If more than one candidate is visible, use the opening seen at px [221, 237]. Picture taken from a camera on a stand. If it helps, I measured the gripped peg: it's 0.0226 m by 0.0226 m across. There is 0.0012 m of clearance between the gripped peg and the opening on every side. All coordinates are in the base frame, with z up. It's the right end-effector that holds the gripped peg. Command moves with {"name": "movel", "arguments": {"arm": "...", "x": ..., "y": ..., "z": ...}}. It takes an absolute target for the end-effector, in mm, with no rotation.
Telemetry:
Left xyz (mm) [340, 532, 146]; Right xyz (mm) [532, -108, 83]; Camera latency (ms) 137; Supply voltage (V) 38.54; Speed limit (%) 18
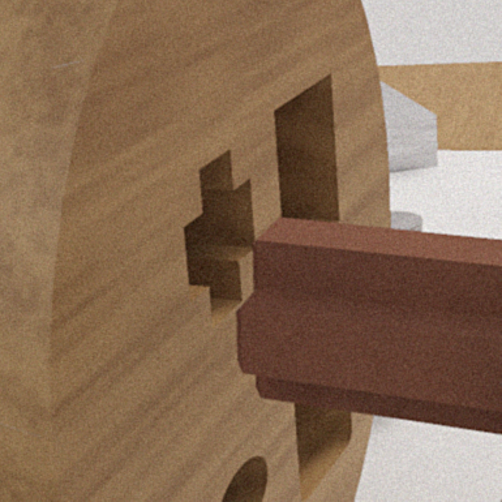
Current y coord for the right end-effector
-108
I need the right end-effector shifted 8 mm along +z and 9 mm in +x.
{"name": "movel", "arguments": {"arm": "right", "x": 541, "y": -108, "z": 91}}
